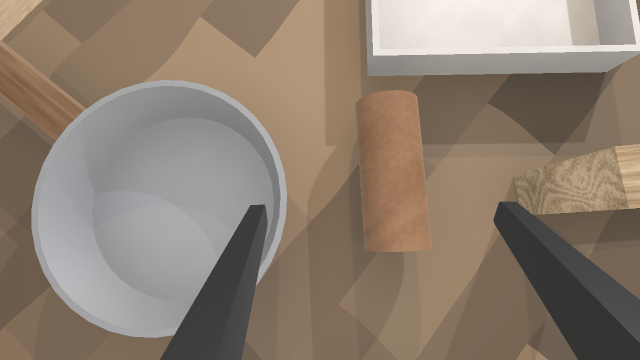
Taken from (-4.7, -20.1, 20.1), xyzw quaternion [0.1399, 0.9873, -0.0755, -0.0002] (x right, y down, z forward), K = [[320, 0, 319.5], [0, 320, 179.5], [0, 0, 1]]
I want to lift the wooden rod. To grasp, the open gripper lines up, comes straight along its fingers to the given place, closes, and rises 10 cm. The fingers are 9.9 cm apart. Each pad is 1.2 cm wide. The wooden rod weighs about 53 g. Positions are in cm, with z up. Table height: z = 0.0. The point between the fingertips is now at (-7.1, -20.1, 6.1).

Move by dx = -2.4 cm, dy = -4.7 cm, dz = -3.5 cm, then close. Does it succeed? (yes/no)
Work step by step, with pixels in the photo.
Open fingertips: (298, 125) and (474, 121)
Their height above the table: 2.7 cm
Way in: clear.
The fingers overlap it by 1.7 cm from their tips.
Width at the pads: 3.3 cm
Once gripped, the pads press on it about 15° from head-on.
Weight: about 53 g
Center of mass: (391, 173)
The pads can hold that.
Answer: yes
